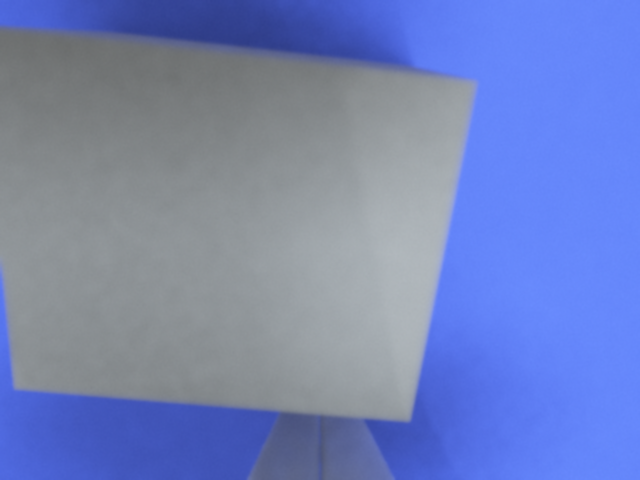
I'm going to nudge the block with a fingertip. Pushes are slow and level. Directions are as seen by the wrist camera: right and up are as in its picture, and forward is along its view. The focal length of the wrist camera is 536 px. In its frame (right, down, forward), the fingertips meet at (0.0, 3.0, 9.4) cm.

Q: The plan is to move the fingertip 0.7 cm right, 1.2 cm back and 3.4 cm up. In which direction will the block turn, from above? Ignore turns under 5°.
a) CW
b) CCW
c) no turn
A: b

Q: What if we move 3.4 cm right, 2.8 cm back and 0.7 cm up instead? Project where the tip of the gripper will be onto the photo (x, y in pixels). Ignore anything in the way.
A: (601, 431)

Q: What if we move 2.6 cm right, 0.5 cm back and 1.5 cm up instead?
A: (476, 331)
